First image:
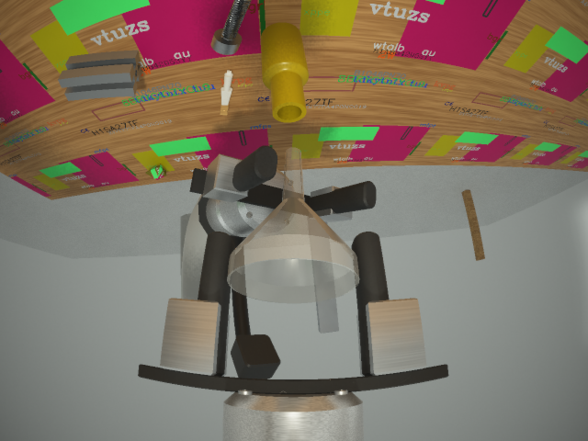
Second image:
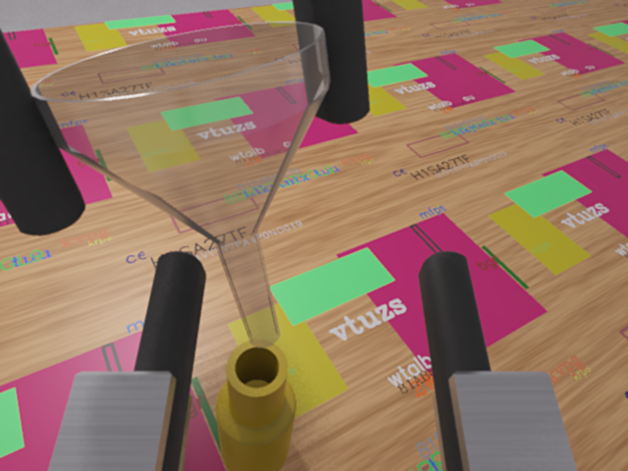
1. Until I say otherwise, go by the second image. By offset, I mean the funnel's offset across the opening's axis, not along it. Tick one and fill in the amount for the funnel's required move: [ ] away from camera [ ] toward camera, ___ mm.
Away from camera, 4 mm
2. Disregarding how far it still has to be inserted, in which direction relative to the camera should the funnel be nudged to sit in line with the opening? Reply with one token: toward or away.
away
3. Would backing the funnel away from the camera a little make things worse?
No
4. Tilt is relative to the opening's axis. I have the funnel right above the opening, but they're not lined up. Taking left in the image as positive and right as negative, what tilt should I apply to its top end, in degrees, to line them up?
-13°
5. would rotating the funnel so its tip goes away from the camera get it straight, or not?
yes
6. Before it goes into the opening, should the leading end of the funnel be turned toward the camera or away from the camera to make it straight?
away
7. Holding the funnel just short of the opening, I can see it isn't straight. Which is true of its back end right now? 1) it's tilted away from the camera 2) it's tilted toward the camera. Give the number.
1
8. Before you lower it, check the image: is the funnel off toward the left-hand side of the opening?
No
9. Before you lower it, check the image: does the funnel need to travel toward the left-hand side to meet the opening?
Yes
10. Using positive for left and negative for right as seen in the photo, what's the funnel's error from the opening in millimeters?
-2 mm
